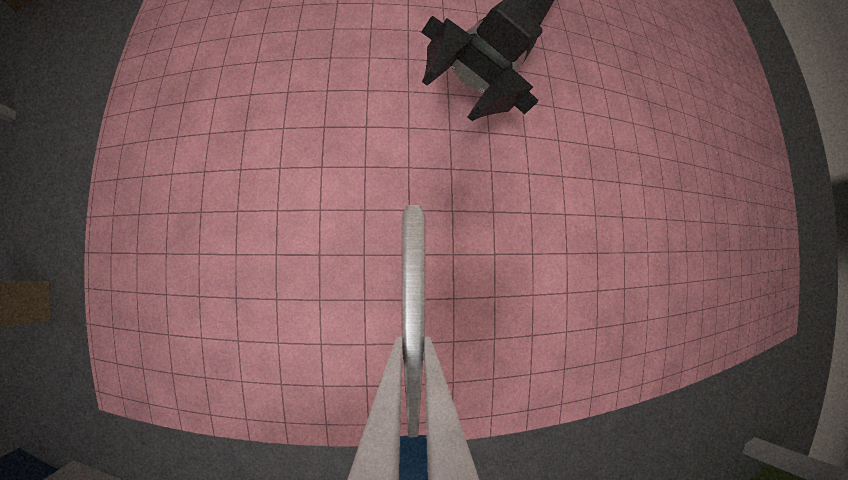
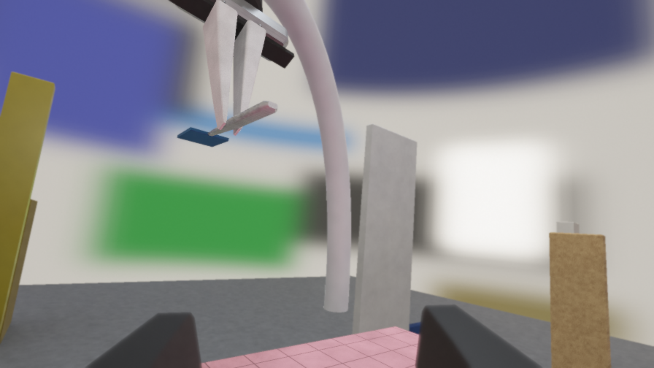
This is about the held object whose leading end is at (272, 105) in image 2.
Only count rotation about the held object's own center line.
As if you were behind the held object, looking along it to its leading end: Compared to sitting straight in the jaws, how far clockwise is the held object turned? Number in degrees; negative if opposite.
5
